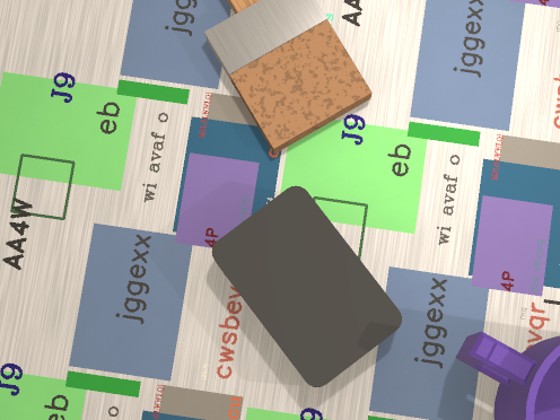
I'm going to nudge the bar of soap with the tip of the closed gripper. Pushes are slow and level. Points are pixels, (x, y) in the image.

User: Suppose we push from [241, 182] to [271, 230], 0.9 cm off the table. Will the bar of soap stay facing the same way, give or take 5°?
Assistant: Yes.
